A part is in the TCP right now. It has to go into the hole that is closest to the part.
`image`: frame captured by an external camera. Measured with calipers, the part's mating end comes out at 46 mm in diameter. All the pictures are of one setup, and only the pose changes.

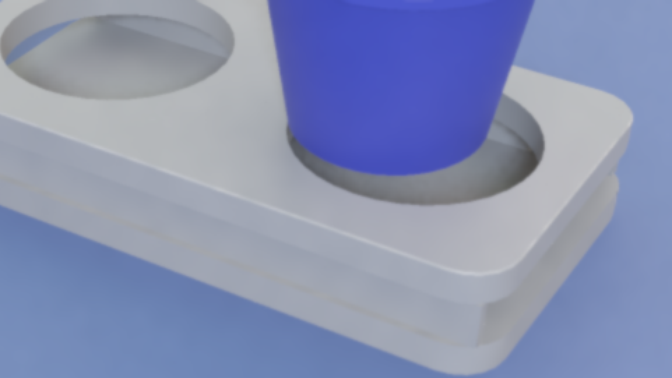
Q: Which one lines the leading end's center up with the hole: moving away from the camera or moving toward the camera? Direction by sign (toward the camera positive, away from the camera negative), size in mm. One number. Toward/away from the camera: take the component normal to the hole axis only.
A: 2
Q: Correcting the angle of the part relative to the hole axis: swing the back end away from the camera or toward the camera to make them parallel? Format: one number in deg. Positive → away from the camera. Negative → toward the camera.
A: 2.7
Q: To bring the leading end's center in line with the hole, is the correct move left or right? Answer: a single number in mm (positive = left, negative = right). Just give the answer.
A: -6
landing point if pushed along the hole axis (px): [387, 125]

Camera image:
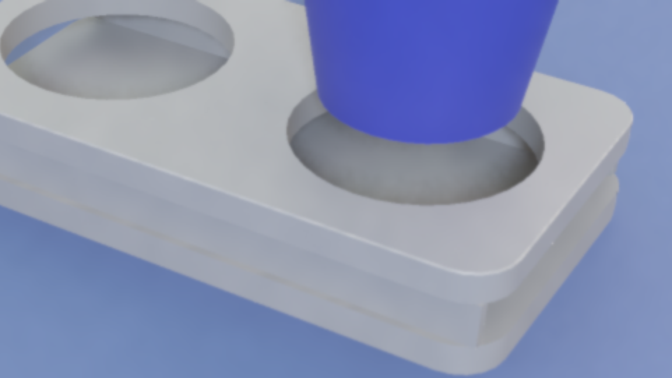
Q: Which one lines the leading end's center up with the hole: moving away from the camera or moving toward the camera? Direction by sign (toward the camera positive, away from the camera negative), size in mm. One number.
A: 3
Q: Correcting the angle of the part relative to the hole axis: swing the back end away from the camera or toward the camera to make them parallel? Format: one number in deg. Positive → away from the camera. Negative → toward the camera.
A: -0.1
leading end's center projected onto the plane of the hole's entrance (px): [415, 127]

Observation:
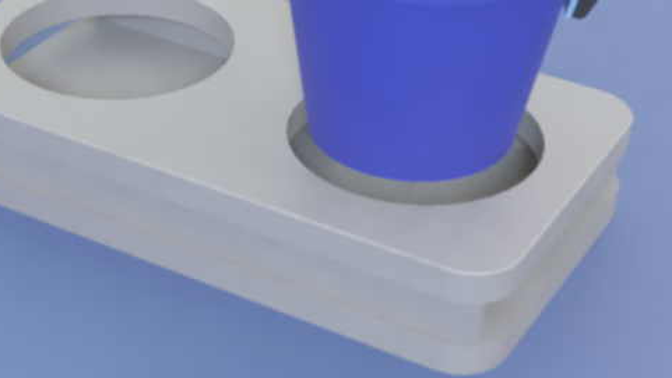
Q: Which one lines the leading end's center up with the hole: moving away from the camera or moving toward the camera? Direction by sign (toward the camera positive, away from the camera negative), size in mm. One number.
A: -5
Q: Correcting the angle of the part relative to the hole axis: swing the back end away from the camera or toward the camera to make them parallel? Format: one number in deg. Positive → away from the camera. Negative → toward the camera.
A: 0.3
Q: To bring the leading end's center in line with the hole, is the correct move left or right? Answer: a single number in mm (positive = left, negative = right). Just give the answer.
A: -1
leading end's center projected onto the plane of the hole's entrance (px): [408, 144]

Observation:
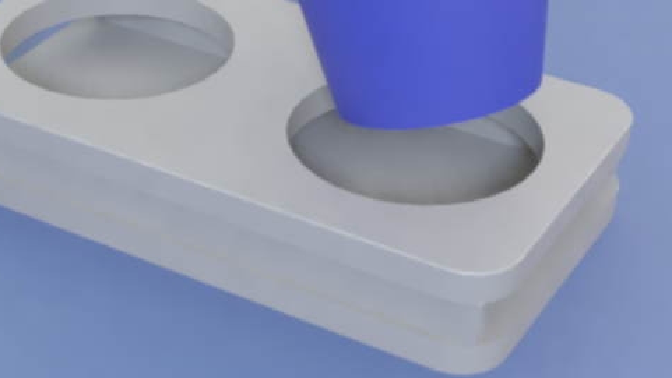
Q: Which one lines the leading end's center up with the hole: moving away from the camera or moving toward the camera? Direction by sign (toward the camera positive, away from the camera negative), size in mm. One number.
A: 3
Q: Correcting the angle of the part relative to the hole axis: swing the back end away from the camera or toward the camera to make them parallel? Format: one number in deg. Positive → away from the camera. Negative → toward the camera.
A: -12.0
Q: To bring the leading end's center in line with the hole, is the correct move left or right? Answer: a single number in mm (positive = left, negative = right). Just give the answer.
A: 4
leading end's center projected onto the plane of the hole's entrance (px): [434, 128]

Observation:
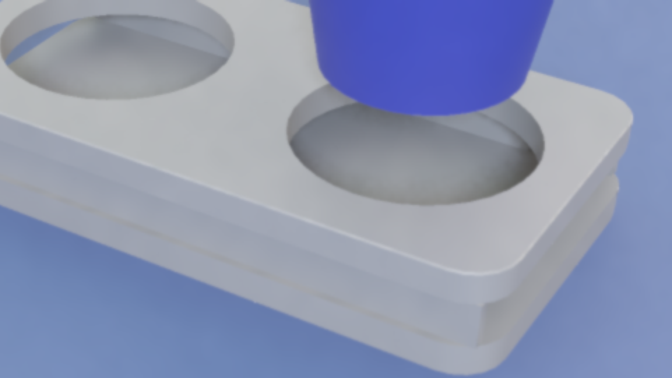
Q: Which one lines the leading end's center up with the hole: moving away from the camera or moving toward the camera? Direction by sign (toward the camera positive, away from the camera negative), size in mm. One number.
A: 0
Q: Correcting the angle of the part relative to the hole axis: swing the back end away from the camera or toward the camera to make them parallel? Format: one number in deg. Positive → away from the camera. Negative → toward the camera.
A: 0.0
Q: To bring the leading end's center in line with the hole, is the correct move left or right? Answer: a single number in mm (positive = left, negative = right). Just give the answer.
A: 0
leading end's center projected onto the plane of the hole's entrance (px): [414, 133]

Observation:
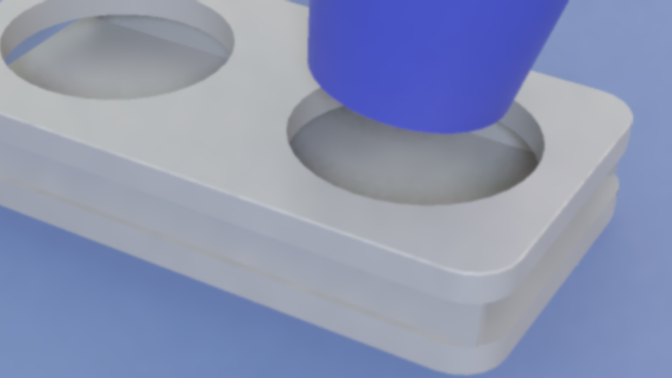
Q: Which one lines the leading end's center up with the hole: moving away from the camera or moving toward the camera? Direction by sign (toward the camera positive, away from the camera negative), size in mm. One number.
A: 0
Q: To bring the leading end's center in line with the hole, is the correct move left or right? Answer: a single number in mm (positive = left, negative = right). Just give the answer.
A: -2
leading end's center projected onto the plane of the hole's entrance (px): [403, 133]

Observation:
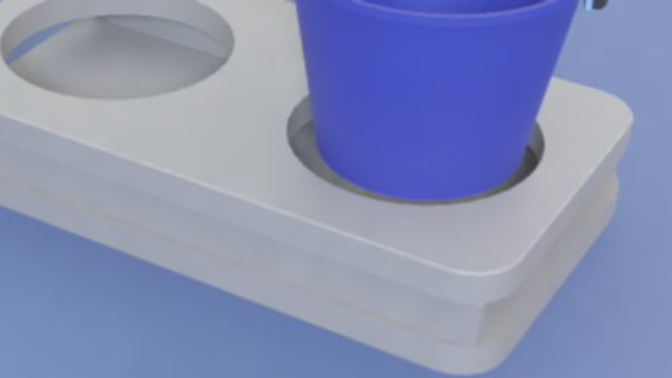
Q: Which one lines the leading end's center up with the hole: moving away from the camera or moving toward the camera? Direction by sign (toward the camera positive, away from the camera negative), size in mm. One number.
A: -6
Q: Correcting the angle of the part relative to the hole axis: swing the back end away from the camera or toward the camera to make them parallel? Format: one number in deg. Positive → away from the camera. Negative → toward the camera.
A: 0.2
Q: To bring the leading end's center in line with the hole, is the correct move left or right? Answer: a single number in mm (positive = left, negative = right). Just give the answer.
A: 1
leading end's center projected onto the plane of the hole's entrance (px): [418, 147]

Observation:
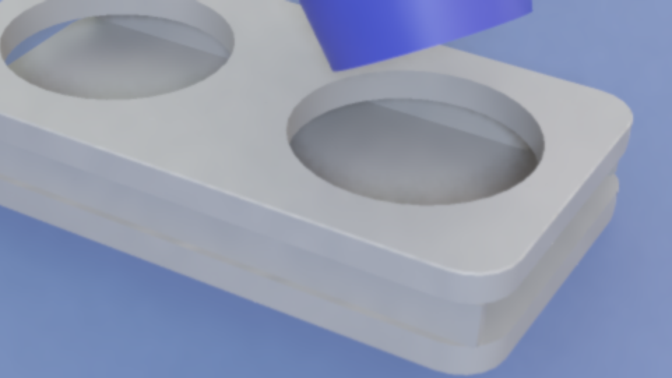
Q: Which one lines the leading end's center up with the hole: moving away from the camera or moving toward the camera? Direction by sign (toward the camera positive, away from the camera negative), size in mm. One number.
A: 9
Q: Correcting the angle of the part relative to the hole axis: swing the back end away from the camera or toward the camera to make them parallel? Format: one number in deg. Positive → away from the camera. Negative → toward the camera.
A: -24.4
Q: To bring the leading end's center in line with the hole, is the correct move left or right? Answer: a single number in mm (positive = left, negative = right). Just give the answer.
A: 2
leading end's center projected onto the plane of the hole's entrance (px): [423, 113]
